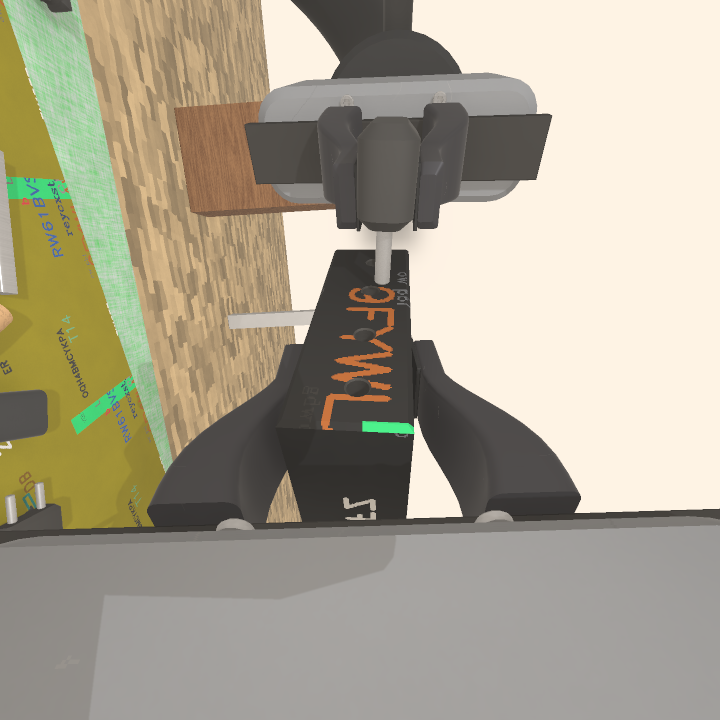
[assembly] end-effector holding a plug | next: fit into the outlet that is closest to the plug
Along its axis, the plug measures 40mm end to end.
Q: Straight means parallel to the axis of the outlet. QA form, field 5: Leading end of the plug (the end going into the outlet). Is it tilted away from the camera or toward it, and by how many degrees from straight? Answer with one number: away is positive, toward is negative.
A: -4°

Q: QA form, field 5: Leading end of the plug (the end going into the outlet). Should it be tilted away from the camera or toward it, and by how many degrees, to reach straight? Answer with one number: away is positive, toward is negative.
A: 4°

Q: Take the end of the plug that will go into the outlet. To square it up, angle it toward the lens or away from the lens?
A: Away from the lens

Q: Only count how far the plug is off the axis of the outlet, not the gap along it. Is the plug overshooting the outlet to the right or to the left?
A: right

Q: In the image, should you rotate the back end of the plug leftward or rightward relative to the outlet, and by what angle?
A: Leftward, 3°
